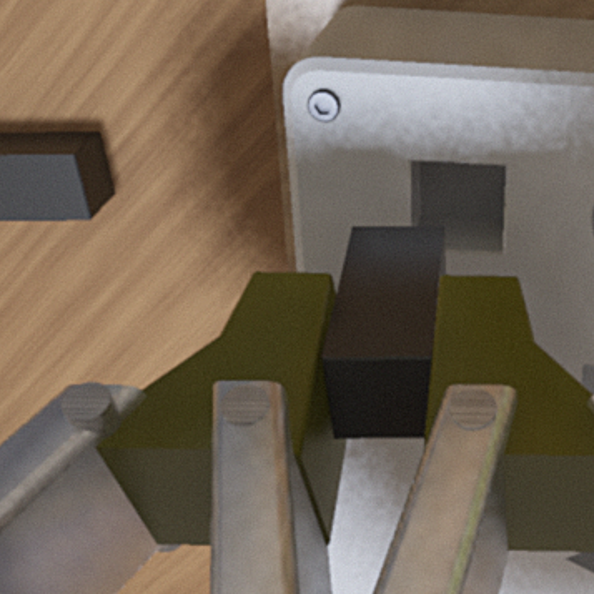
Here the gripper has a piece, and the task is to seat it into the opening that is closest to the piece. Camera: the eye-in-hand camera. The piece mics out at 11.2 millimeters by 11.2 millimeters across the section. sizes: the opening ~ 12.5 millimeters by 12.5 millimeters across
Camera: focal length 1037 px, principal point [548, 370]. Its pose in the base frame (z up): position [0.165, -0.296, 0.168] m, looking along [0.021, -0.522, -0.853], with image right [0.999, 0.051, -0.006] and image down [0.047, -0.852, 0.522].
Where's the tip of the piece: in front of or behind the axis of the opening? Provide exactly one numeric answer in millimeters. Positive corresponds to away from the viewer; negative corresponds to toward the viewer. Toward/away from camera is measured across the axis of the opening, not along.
4.7

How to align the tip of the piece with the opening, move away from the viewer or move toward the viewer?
toward

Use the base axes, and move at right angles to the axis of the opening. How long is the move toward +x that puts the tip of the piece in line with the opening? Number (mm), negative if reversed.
6.2

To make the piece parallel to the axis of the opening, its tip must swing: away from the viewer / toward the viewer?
away

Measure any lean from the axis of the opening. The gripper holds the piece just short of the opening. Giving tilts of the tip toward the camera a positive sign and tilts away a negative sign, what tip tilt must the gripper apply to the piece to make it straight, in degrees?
-5°

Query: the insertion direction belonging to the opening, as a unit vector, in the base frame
[0.00, 0.00, -1.00]

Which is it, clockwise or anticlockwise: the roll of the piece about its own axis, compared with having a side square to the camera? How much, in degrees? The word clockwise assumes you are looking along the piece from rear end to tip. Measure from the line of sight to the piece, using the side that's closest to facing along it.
11 deg anticlockwise

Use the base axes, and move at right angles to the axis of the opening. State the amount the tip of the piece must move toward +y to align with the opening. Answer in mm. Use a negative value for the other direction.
3.3

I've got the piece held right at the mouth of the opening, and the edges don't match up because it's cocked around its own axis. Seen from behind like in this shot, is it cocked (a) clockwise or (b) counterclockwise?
b

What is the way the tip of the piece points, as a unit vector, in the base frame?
[-0.04, 0.11, -0.99]

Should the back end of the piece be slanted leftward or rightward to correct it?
It should be slanted leftward.

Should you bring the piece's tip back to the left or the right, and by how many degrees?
The right, 4°

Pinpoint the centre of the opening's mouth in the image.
[457, 208]

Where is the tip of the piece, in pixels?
[401, 264]

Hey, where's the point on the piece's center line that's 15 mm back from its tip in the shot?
[391, 333]

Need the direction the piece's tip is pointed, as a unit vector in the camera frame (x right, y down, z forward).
[-0.03, -0.61, 0.79]

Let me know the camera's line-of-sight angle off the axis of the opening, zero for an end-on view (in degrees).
23

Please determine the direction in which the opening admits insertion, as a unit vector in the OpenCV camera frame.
[0.01, -0.52, 0.85]

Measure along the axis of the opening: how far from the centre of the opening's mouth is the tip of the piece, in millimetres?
10.9 mm

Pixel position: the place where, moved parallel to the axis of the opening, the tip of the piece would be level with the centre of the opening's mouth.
[411, 229]
